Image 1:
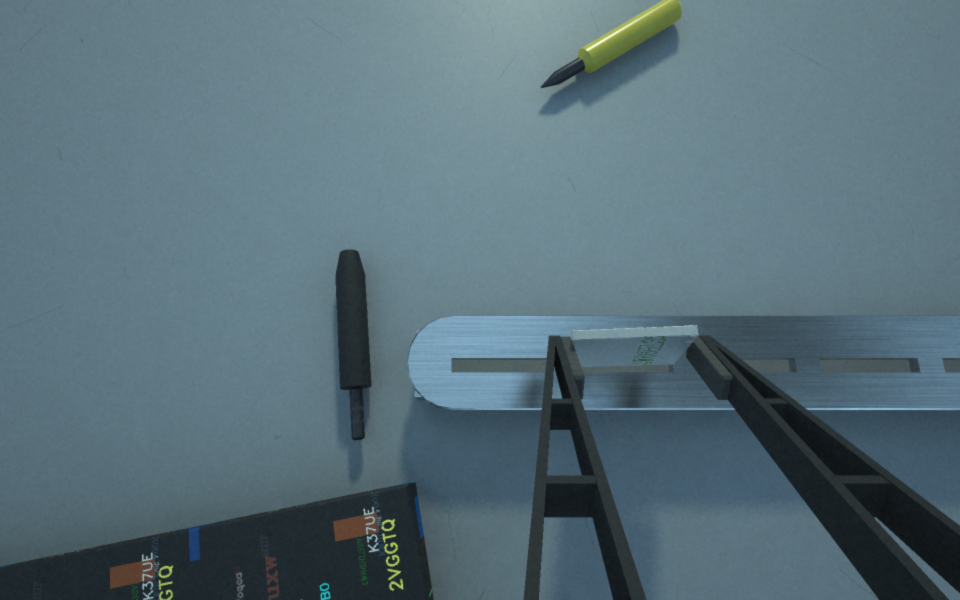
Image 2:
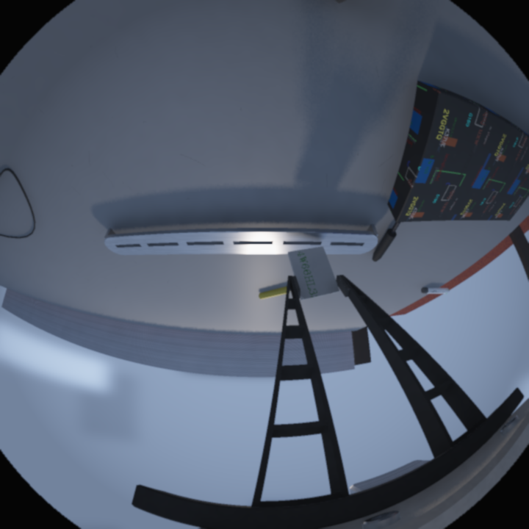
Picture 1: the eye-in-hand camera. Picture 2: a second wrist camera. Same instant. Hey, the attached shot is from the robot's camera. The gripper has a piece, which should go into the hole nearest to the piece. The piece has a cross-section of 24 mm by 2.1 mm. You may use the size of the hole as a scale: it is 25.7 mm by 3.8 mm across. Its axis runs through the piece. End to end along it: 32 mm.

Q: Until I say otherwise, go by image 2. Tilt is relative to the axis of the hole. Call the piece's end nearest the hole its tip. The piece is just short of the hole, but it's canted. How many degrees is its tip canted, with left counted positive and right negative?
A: +10°

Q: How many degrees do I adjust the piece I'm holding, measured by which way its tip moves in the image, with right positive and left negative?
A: 10°

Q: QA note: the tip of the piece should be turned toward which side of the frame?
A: Right

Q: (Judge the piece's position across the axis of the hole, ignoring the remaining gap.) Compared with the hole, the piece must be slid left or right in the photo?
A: Left

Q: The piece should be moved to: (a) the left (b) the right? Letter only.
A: a

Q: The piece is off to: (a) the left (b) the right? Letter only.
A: b

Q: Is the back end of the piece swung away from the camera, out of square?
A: Yes

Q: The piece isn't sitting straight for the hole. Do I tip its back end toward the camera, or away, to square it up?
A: Toward

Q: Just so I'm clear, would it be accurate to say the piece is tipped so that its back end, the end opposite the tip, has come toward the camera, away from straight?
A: No
